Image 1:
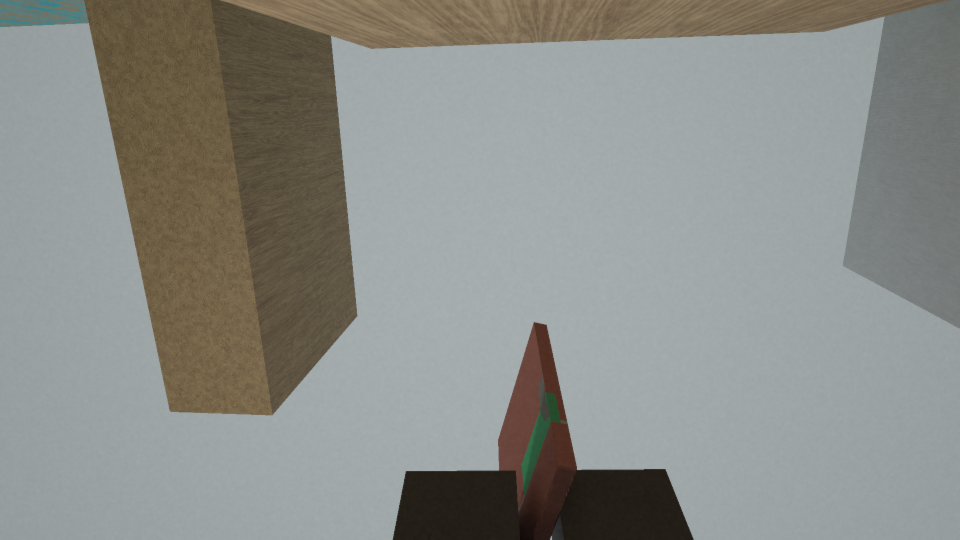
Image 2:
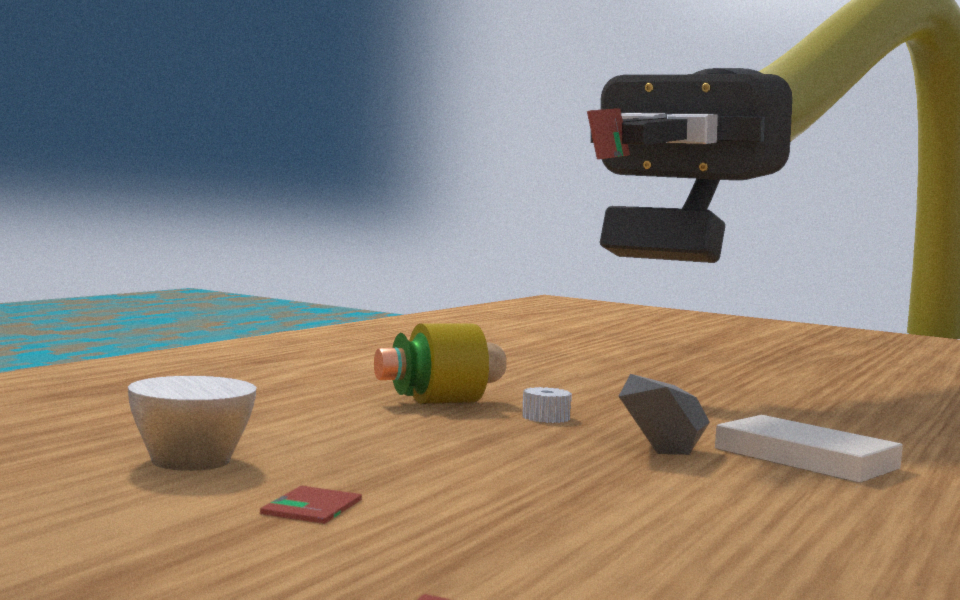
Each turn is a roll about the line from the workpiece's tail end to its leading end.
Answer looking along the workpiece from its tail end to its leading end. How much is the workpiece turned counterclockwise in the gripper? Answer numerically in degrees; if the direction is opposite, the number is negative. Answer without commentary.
-14
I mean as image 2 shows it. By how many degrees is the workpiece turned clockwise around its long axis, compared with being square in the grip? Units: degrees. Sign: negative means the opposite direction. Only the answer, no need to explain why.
-14
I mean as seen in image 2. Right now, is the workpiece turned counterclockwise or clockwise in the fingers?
counterclockwise
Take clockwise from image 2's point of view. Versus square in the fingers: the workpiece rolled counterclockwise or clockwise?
counterclockwise
